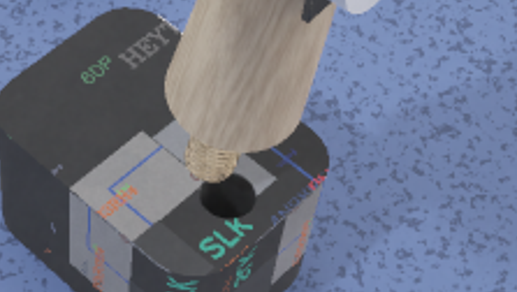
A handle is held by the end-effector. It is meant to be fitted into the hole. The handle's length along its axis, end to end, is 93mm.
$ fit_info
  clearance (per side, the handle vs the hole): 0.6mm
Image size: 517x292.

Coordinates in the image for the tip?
(209, 161)
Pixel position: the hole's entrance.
(227, 194)
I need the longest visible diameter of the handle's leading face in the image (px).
51
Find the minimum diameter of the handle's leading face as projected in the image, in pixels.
42
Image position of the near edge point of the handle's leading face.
(205, 182)
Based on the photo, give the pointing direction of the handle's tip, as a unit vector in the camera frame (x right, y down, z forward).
[-0.08, 0.51, 0.86]
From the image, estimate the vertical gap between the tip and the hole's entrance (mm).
9
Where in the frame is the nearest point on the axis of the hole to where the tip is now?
(232, 168)
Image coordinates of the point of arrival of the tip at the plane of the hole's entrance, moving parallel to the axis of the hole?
(205, 187)
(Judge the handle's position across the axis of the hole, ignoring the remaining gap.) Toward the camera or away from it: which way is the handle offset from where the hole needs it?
Away
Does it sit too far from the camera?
Yes.
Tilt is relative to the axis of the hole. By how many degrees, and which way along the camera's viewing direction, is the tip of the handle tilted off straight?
4° away from the camera
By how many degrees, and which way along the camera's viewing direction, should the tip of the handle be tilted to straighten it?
4° toward the camera
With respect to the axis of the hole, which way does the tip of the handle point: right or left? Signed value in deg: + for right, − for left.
-6
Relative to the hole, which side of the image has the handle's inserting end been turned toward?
Left
